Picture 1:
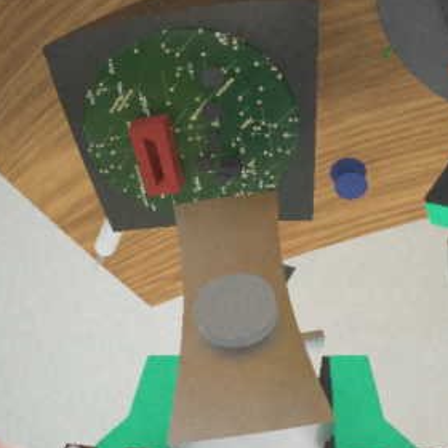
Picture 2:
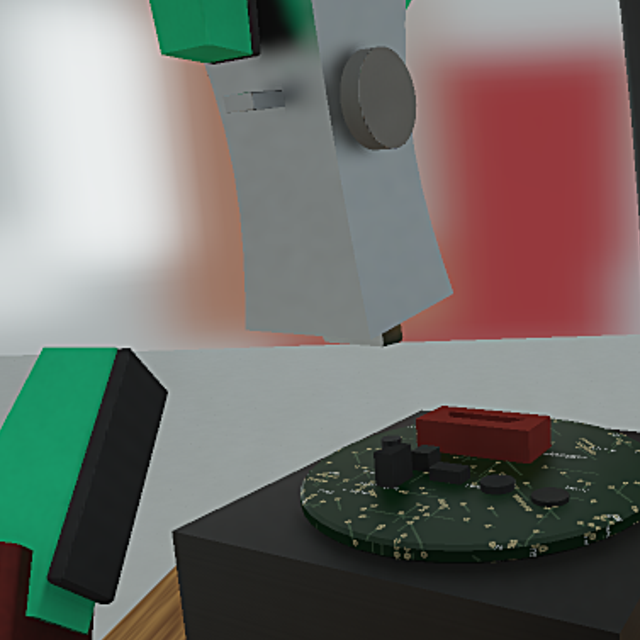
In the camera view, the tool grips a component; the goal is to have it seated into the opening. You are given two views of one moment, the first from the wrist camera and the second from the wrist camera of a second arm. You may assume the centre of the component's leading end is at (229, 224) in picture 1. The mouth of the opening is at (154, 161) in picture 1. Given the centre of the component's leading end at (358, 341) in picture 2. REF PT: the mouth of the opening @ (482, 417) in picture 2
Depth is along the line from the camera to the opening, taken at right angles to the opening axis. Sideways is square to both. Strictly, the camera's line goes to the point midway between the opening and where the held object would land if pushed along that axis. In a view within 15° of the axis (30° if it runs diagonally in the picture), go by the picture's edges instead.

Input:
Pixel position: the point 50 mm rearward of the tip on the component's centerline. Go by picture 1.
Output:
(244, 360)
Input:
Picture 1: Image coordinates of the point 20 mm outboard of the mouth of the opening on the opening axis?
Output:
(138, 194)
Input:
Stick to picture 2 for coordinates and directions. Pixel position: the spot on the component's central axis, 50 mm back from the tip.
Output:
(313, 84)
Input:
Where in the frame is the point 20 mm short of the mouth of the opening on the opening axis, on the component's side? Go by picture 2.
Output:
(478, 333)
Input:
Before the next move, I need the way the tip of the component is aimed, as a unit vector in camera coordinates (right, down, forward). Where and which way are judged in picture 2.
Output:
[0.10, 0.94, 0.33]
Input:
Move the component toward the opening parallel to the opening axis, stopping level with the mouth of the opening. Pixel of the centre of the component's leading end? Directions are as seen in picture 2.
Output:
(366, 447)
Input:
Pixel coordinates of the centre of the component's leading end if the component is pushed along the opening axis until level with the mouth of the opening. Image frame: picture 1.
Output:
(236, 184)
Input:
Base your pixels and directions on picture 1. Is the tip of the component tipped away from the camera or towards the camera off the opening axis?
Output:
Away
